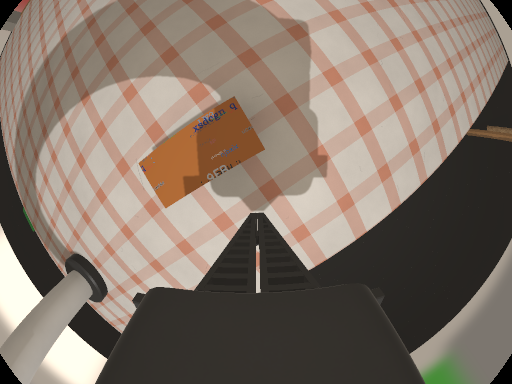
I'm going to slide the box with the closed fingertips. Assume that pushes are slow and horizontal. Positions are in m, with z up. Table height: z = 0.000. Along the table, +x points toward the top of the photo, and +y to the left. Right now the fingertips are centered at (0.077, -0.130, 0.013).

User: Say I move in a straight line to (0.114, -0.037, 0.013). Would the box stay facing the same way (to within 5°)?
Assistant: No.

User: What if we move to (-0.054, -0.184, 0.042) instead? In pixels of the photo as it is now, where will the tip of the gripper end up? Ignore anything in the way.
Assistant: (305, 331)

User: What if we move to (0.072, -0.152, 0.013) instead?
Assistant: (283, 222)
